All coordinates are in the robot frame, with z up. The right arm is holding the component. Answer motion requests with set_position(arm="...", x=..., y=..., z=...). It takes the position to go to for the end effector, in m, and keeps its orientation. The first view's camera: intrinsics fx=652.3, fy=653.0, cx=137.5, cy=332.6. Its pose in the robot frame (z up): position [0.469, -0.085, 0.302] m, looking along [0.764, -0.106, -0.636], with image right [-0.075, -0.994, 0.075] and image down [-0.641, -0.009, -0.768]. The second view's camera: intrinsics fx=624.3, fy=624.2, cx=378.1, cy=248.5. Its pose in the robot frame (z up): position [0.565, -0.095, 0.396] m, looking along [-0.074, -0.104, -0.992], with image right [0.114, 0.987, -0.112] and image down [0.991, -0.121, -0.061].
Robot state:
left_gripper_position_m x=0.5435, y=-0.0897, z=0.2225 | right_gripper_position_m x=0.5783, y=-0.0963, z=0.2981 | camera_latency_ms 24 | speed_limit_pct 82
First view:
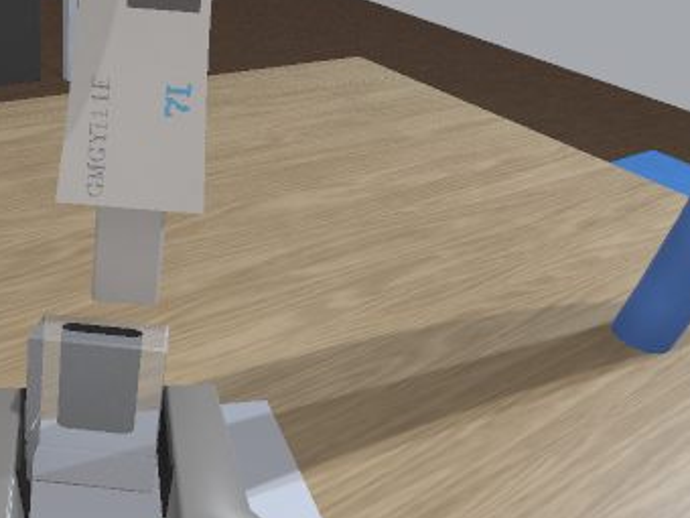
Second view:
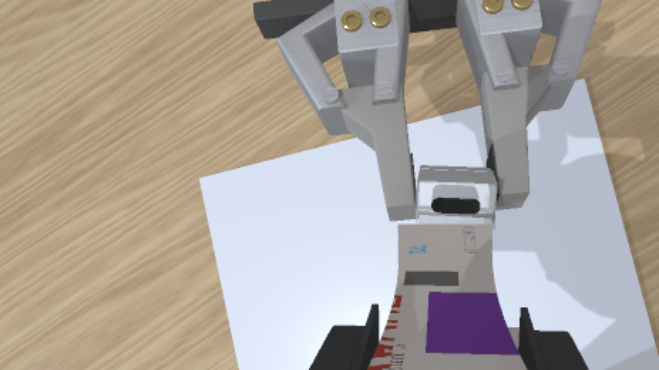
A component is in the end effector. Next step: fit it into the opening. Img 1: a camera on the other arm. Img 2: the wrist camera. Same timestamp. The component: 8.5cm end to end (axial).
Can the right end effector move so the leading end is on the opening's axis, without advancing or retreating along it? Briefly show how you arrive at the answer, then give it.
Now at x=0.5783, y=-0.0963, z=0.2981
Move by x=-0.0071, y=0.0038, z=0.0029
x: 0.5783 - 0.0071 = 0.5712
y: -0.0963 + 0.0038 = -0.0925
z: 0.2981 + 0.0029 = 0.3010
Final answer: set_position(arm="right", x=0.5712, y=-0.0925, z=0.3010)

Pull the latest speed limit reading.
82%
